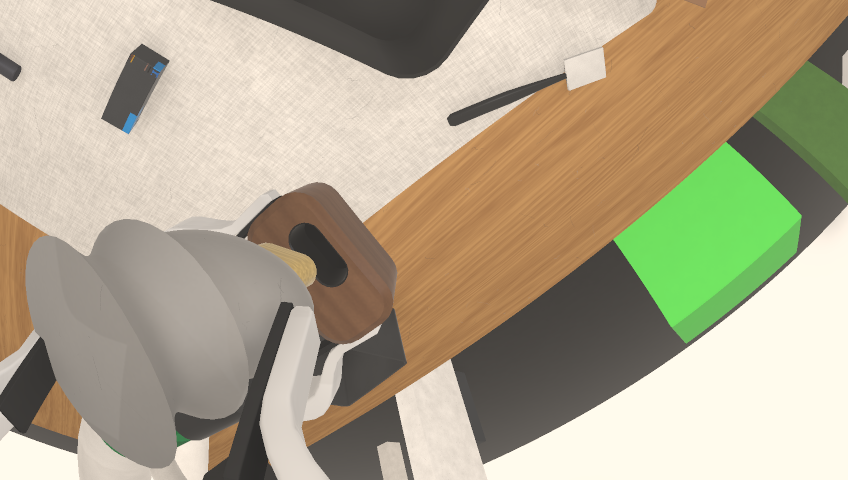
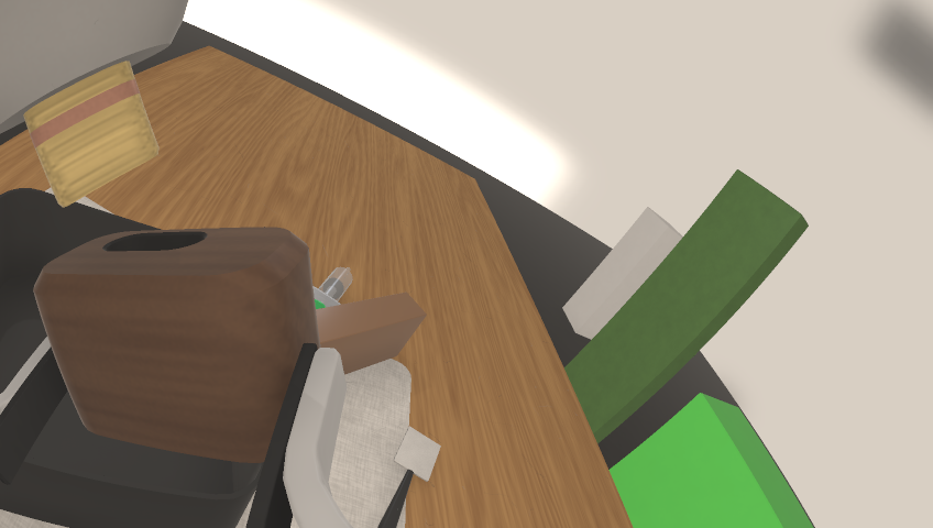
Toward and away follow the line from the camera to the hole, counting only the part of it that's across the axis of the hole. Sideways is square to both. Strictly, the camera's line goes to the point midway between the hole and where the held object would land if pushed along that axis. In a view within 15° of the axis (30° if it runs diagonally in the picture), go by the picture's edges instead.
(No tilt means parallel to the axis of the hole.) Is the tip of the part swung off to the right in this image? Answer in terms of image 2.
Yes.

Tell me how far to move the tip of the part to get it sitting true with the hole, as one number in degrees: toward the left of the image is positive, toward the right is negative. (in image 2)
17°

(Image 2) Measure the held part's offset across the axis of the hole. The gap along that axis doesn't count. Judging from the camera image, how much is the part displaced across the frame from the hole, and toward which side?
5.6 mm toward the left

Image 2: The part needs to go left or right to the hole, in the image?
Right
